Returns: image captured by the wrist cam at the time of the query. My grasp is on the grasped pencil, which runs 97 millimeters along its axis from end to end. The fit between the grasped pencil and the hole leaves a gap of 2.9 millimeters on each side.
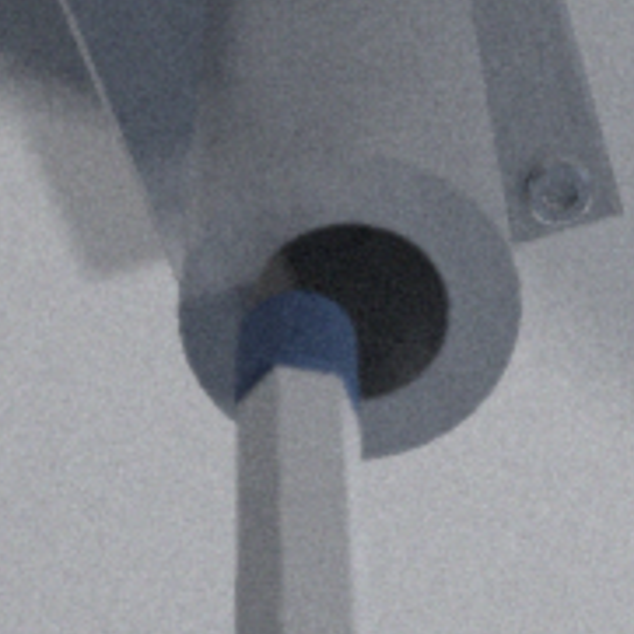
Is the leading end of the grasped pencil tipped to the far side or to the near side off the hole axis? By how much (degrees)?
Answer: 4° to the near side
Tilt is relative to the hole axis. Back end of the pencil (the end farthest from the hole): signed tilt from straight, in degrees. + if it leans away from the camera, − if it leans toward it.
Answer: 4°
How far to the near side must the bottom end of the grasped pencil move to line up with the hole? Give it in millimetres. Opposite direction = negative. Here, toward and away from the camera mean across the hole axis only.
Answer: 0.7
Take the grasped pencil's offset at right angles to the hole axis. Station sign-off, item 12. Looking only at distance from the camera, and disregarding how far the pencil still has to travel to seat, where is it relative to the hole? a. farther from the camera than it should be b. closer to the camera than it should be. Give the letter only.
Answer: a
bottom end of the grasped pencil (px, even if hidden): [295, 334]
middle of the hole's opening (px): [349, 315]
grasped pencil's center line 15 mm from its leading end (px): [299, 464]
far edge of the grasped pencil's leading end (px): [296, 372]
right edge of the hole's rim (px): [450, 313]
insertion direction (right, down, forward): [-0.01, -0.59, 0.81]
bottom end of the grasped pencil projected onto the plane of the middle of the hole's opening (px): [295, 325]
